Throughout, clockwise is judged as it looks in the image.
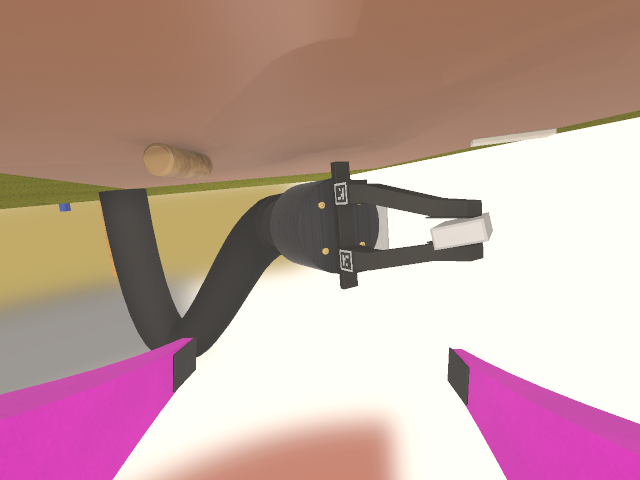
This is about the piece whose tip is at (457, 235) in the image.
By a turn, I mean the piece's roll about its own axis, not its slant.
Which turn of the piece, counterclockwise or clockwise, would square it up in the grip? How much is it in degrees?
10° clockwise
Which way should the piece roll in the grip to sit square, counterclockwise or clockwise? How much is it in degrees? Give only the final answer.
10° clockwise
